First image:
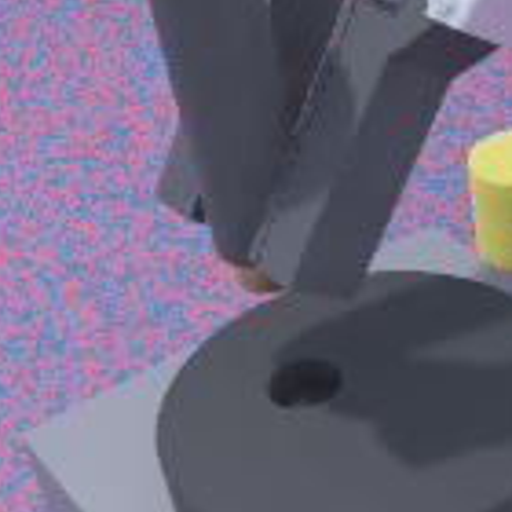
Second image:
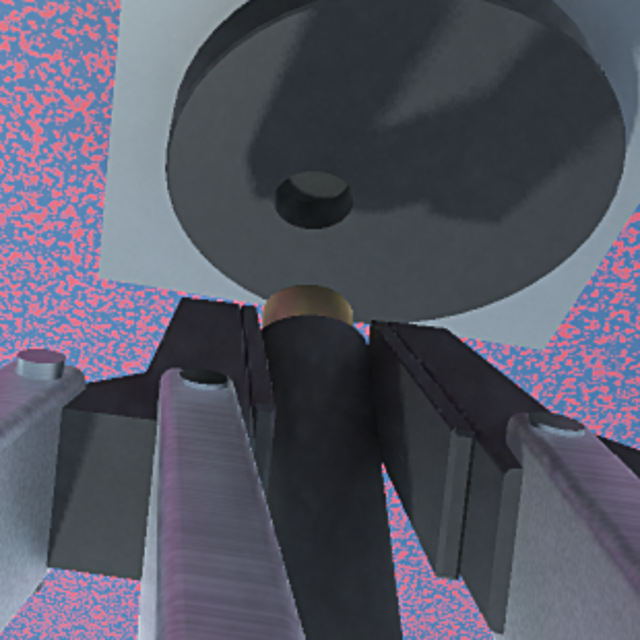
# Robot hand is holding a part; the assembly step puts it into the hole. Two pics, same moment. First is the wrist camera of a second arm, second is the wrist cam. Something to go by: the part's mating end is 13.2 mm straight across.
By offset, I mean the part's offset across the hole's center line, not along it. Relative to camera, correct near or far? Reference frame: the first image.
Near
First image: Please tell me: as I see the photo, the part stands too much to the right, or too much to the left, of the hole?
Too much to the left
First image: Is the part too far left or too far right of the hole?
left
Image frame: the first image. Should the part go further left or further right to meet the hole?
right
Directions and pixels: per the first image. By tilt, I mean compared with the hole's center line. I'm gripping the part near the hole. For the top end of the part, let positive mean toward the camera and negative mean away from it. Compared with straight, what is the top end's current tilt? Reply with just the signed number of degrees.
3
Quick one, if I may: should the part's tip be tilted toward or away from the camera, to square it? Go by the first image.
Toward
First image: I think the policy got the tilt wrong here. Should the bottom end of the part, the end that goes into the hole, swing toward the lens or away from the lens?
toward
